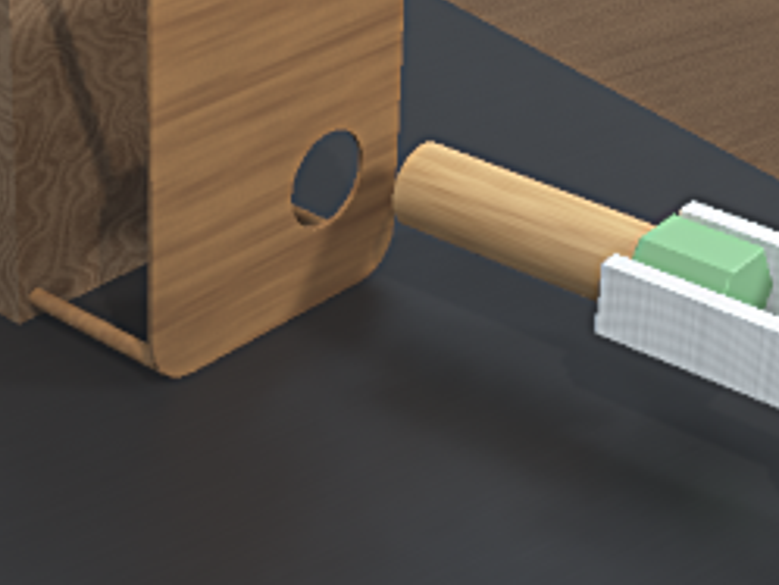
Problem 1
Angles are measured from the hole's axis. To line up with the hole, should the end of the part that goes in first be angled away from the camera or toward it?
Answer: away
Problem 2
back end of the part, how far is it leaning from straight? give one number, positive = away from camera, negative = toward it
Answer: +2°
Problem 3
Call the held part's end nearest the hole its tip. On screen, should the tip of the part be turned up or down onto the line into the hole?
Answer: up
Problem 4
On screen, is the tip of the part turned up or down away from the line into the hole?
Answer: down
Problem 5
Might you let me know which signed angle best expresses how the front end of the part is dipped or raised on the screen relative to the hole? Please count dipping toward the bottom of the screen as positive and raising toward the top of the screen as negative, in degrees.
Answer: +2°
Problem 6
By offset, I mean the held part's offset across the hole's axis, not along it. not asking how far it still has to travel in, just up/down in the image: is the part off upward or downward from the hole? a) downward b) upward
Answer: b
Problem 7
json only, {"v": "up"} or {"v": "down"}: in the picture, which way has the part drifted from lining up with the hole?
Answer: {"v": "up"}
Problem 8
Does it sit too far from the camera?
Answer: Yes.
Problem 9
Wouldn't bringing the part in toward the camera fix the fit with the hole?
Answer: Yes
